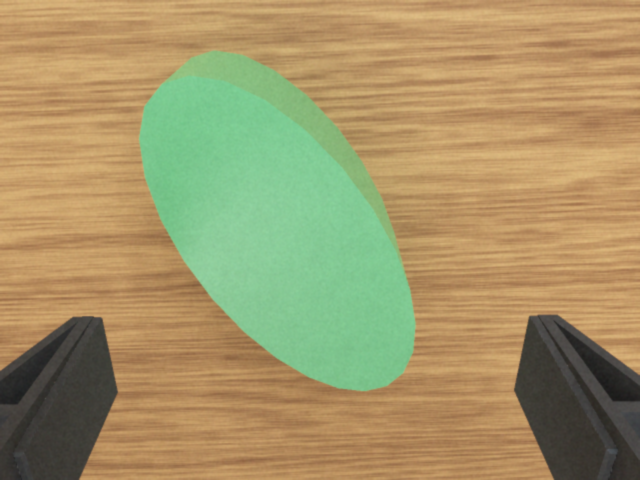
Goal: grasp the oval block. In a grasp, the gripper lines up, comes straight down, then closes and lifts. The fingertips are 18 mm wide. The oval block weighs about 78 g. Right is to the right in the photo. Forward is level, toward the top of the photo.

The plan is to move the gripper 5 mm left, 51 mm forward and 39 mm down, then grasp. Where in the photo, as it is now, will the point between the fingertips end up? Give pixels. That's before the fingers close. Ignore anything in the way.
[290, 39]

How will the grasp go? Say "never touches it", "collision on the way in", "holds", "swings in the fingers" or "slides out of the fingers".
slides out of the fingers

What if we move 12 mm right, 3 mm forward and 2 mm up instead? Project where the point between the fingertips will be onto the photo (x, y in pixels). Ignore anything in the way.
[383, 346]

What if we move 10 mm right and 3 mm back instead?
[369, 365]

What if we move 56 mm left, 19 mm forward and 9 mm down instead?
[15, 240]
